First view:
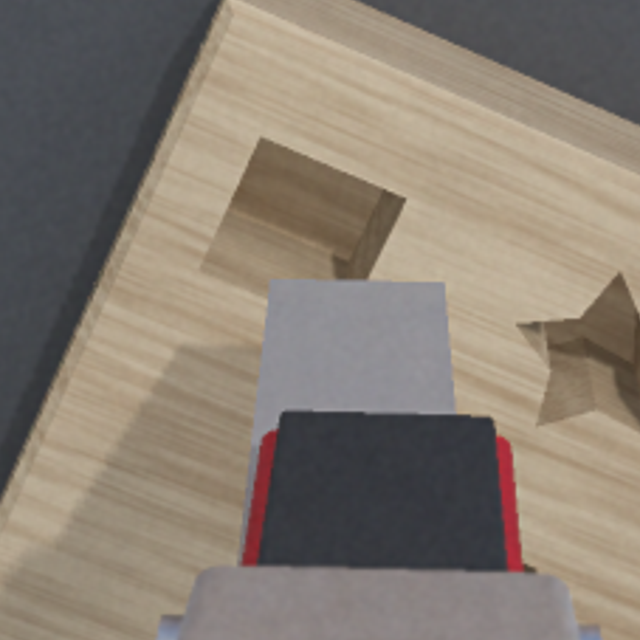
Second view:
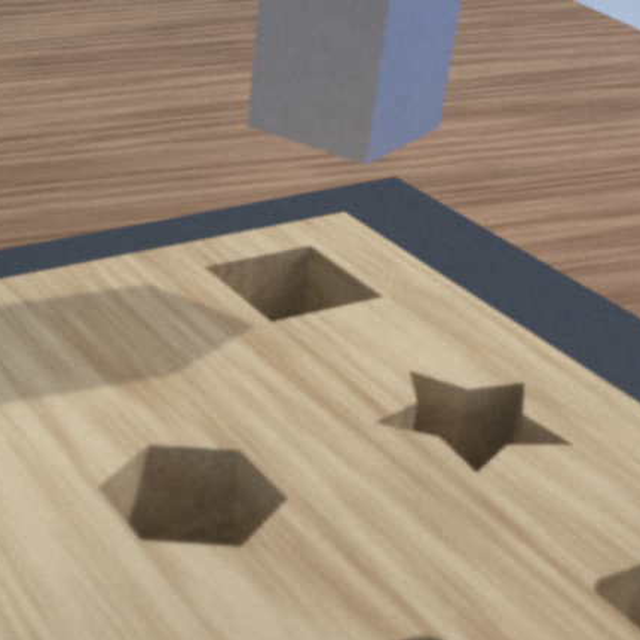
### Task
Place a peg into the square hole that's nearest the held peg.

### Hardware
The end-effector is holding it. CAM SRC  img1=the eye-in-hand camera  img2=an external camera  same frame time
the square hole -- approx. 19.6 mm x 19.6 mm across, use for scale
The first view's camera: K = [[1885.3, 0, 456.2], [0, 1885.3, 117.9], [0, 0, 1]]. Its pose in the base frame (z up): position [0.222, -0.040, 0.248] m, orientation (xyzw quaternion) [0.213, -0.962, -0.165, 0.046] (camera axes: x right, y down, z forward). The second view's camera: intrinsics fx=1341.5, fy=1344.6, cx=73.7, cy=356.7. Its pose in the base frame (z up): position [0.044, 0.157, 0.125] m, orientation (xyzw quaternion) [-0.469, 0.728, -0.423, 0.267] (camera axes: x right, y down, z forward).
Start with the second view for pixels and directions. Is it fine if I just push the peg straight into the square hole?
Not yet. Turn the peg 23 deg clockwise, as seen from its back end. Move the peg 4.9 mm left and 6.3 mm away from the camera. Then push it straight in.
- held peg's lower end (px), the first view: [355, 358]
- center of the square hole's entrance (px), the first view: [302, 234]
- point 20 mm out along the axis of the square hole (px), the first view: [292, 304]
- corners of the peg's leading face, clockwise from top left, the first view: [270, 278], [444, 282], [438, 435], [269, 432]
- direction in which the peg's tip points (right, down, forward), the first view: [-0.04, -0.34, 0.94]
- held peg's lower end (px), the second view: [343, 126]
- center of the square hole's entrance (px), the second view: [292, 281]
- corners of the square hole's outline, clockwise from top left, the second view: [204, 267], [310, 245], [383, 296], [271, 322]
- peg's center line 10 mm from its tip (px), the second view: [353, 55]
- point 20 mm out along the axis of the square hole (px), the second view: [304, 157]
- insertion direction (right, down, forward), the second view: [-0.01, 0.87, 0.50]
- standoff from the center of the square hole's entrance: 27.4 mm
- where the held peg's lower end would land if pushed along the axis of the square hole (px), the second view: [323, 303]
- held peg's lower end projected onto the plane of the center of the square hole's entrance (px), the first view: [362, 257]
